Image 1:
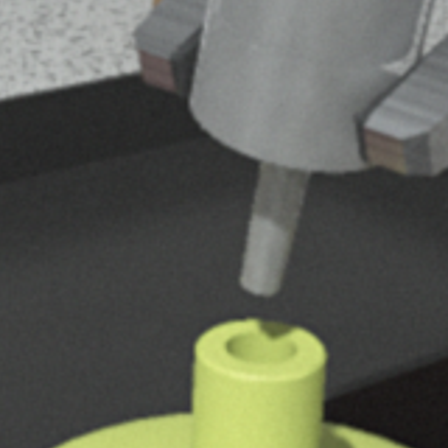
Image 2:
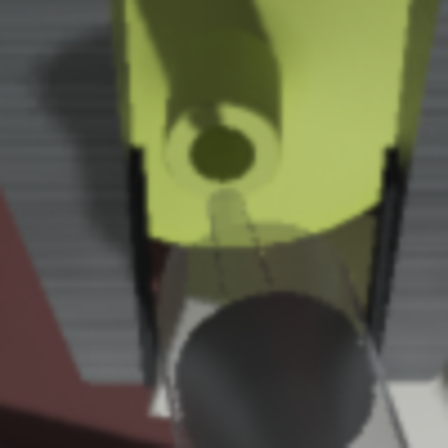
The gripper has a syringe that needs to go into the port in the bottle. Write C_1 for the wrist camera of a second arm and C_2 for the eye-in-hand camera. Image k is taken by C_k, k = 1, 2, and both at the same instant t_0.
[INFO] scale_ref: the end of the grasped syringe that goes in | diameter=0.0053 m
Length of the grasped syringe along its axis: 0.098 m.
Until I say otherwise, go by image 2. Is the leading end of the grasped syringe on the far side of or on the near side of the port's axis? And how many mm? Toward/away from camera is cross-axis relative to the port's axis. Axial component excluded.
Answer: Far side, 1.4 mm

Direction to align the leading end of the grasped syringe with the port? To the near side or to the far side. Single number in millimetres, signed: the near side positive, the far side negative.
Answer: 1.4

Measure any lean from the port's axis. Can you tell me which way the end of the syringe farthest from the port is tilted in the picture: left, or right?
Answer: Right

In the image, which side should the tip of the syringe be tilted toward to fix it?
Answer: Right
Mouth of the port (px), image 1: (261, 347)
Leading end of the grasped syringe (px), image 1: (260, 284)
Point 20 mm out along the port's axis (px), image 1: (272, 177)
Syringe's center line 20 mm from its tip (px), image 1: (296, 119)
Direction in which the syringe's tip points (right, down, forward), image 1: [-0.18, 0.88, 0.44]
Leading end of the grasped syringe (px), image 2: (224, 203)
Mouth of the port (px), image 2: (222, 154)
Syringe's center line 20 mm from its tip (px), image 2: (252, 306)
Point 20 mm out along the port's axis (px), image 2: (219, 252)
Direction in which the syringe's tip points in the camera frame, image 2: [-0.15, -0.62, 0.77]
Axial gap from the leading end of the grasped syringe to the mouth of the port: 8.2 mm
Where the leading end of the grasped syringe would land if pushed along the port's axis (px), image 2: (225, 164)
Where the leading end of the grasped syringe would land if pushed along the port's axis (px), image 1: (256, 353)

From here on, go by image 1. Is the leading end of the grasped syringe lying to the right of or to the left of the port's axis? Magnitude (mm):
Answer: Left, 0.5 mm
